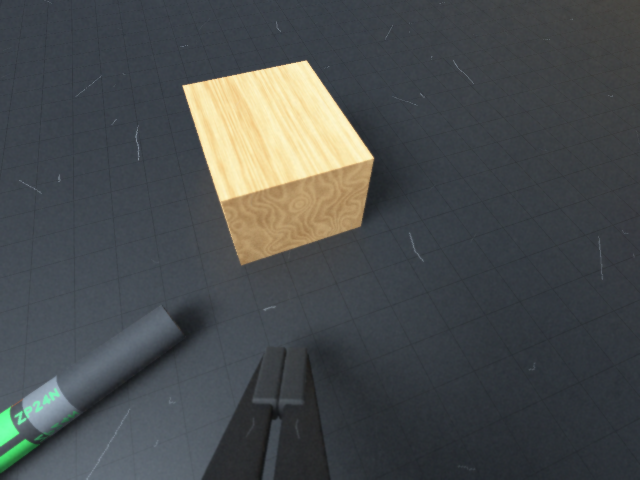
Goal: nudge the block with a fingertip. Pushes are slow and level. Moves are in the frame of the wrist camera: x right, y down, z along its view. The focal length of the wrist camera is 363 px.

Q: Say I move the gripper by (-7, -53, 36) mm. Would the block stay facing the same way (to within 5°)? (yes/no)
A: yes

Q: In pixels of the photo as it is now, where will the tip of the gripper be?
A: (277, 214)

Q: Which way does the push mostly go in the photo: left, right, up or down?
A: up

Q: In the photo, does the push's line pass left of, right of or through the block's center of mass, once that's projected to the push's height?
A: Through it

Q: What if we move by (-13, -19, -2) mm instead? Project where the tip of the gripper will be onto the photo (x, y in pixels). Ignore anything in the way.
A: (249, 302)

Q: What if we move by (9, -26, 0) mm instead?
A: (312, 283)

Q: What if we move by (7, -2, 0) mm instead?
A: (307, 350)
